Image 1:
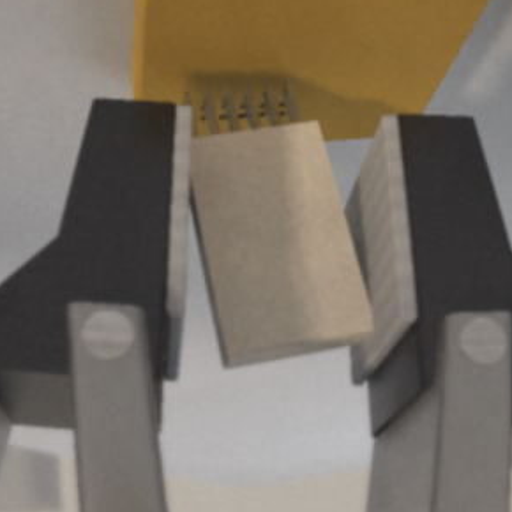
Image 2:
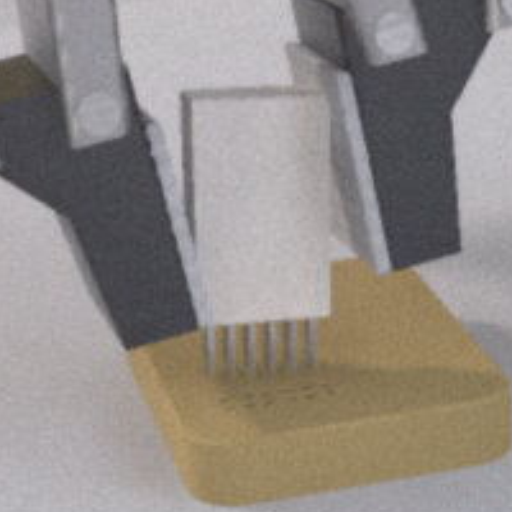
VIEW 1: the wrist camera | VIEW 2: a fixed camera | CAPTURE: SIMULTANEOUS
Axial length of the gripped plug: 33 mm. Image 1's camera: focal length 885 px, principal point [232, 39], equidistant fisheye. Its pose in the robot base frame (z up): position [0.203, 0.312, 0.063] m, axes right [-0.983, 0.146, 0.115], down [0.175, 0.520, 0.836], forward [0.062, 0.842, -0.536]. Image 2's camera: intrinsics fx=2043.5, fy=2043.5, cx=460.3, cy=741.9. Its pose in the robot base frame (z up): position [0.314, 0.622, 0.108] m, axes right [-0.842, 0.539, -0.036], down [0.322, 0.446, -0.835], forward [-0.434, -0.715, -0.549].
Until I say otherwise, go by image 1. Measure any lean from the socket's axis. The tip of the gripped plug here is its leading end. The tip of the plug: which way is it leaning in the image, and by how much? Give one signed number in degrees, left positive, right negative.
5°

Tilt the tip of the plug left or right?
Right

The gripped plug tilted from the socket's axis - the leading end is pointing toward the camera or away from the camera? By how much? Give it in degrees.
Away, 1 degree

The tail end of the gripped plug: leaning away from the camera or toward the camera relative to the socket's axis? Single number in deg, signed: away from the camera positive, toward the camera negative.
-1

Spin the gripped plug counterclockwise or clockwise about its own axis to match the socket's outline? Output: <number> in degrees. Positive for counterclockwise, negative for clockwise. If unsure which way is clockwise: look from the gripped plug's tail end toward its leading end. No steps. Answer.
-2

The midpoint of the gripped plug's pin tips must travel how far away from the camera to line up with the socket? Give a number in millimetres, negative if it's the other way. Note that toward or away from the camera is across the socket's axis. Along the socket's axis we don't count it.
6.7

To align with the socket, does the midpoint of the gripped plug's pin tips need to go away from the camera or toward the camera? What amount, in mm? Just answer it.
Away, 6.7 mm
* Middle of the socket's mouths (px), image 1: [234, 111]
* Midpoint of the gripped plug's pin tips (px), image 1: [236, 91]
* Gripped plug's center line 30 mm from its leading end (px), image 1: [292, 321]
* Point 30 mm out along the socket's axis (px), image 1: [264, 334]
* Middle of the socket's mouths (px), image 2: [278, 395]
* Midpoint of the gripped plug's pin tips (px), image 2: [260, 370]
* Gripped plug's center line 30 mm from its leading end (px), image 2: [255, 122]
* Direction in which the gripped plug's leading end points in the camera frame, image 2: [-0.03, 0.87, 0.50]
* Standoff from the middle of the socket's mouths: 0.8 mm
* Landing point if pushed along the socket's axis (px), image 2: [260, 375]
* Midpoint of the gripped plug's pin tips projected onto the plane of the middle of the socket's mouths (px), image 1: [235, 86]

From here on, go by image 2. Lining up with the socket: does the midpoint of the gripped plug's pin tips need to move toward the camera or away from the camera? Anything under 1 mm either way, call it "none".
Toward

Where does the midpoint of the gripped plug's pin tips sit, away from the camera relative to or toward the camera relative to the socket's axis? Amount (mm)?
Away, 6.5 mm
